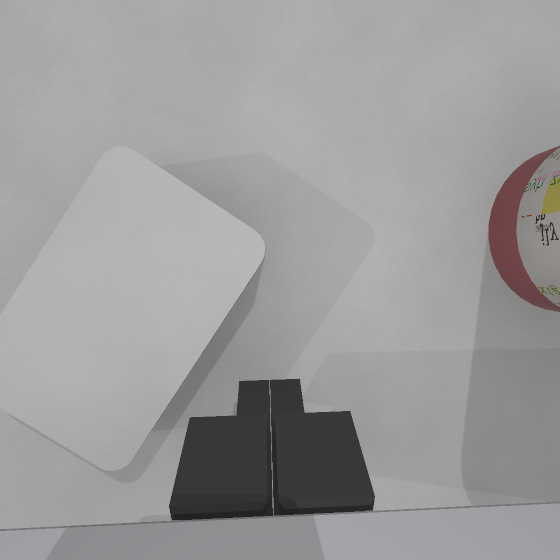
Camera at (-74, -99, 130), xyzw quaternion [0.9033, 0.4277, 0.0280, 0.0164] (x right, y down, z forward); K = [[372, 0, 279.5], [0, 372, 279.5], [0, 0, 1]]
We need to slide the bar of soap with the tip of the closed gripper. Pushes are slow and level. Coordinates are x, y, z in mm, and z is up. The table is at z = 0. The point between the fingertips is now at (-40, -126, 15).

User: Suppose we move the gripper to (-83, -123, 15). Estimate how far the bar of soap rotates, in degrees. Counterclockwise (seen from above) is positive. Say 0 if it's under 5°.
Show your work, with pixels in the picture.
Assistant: The push goes from (270, 397) to (187, 287).
In the picture, it goes mostly up.
The center of mass is at (131, 306).
The push's line passes right of the center of mass.
Pushing up, right of the center of mass, turns it counterclockwise.
Answer: 27

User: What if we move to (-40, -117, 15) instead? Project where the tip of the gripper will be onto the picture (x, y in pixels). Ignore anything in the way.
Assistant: (291, 380)

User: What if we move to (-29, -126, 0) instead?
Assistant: (288, 406)
